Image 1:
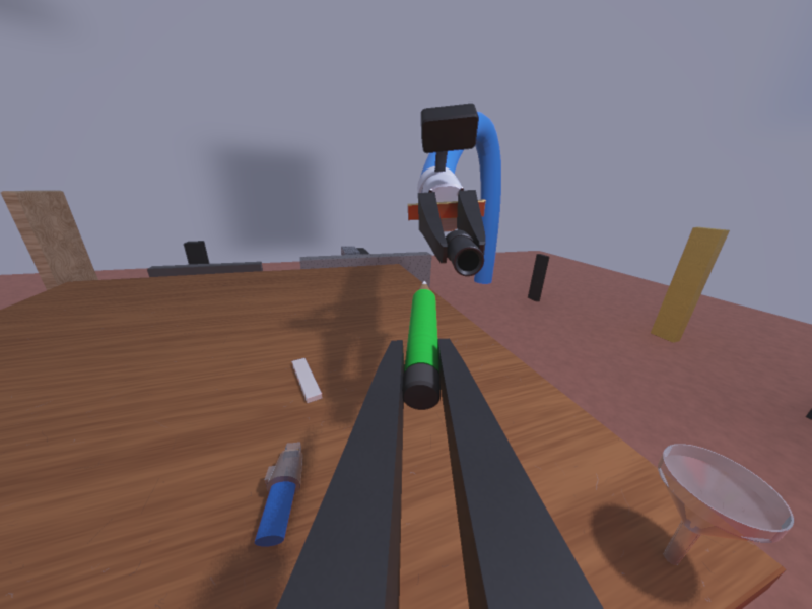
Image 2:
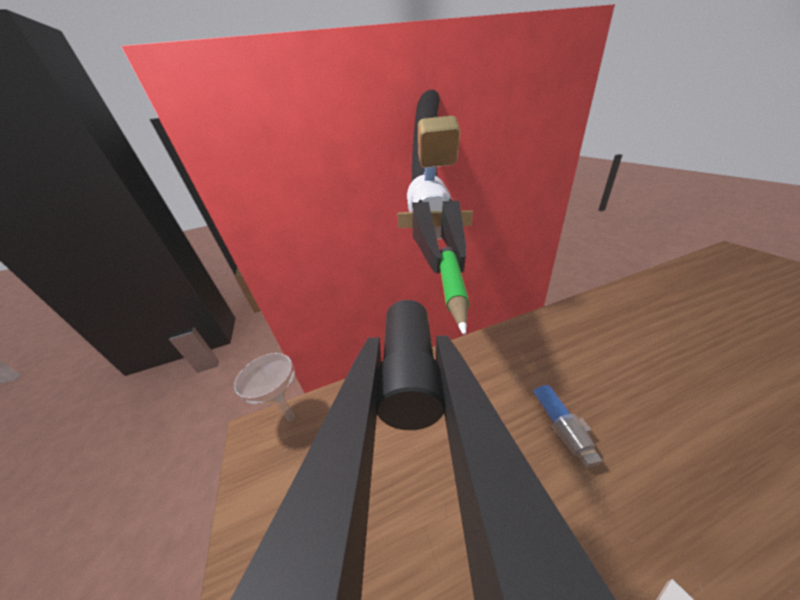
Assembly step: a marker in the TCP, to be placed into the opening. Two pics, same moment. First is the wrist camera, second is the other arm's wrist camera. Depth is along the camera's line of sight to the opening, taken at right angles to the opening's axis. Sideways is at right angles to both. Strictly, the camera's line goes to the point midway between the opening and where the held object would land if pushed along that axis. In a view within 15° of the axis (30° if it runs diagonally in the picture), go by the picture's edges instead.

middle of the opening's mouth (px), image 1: (468, 261)
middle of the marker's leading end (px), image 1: (424, 282)
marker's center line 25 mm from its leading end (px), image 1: (424, 297)
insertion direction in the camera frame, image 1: [0.02, -0.41, 0.91]
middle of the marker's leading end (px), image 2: (464, 333)
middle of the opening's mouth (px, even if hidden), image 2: (406, 316)
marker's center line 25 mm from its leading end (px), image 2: (458, 308)
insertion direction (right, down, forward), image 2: [0.00, 0.56, -0.83]
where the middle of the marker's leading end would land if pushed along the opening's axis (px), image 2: (464, 334)
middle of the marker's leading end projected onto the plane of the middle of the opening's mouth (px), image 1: (424, 282)
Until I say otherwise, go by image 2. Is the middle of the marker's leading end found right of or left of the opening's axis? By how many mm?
28.4 mm right
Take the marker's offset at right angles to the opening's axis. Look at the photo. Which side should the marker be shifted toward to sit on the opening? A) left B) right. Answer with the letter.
A
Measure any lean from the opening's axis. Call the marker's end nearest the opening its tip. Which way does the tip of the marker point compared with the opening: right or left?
Left
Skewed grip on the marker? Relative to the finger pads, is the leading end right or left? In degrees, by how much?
3° left
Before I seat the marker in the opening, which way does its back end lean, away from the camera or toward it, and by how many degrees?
Away from the camera, by 2 degrees.
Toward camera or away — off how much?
18.5 mm away from the camera.
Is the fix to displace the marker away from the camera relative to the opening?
No
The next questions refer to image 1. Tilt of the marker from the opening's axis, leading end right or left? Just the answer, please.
right
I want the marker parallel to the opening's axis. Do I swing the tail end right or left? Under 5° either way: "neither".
neither
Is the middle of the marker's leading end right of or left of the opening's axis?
left
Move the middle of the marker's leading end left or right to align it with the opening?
right
